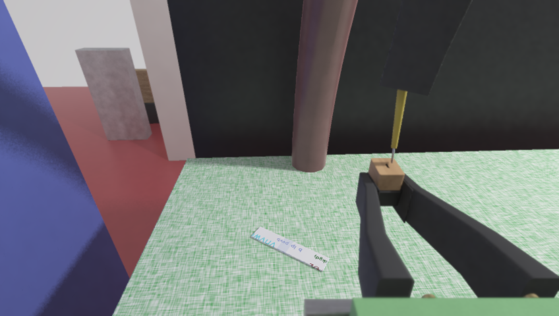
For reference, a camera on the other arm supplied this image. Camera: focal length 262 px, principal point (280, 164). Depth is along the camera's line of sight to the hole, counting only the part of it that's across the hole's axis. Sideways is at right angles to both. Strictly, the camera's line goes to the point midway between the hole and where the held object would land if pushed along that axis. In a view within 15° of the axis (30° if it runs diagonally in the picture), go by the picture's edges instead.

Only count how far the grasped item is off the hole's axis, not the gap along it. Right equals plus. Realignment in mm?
-2.0 mm
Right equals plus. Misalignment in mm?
2.0 mm
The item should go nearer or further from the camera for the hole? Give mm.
Nearer, 3.9 mm.
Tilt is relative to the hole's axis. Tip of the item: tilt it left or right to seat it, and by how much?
Left by 5°
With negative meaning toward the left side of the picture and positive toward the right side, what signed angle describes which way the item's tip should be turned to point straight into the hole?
-5°
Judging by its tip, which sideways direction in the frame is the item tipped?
Right
